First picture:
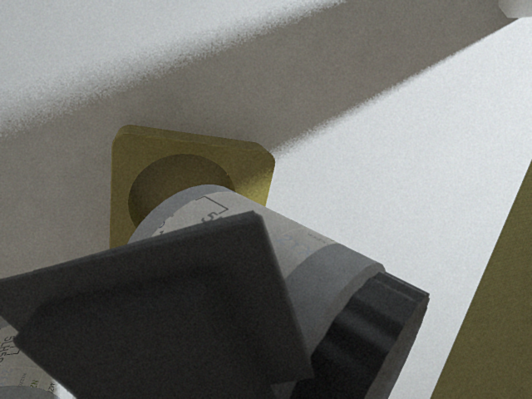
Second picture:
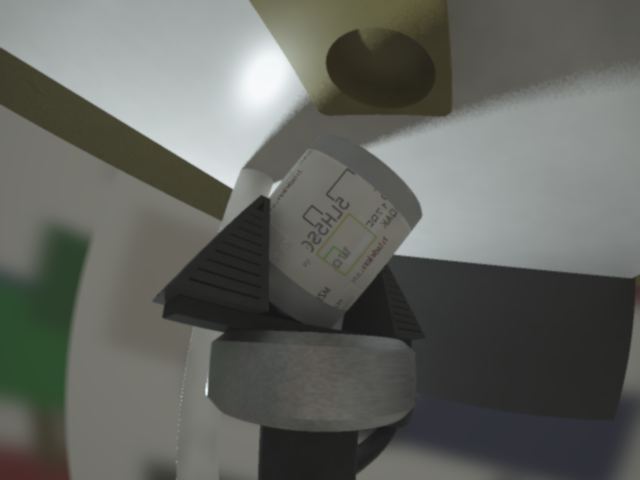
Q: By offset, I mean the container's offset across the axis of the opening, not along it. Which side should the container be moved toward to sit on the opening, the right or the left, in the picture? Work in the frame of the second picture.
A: left
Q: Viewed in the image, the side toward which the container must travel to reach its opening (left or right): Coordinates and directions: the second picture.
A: Left
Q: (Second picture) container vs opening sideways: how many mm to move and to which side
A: 6 mm, left
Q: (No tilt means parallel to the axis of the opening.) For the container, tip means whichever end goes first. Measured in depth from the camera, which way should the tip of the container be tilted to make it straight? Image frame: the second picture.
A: Away from the camera
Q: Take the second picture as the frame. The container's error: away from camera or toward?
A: Away from the camera.
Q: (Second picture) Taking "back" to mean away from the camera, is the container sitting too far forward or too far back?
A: too far back
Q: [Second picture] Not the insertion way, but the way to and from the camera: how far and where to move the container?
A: 7 mm closer to the camera
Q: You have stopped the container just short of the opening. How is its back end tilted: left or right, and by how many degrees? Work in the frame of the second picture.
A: Left, 26.0°
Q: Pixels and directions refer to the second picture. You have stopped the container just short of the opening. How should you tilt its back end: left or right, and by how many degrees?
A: Right, 26.0°
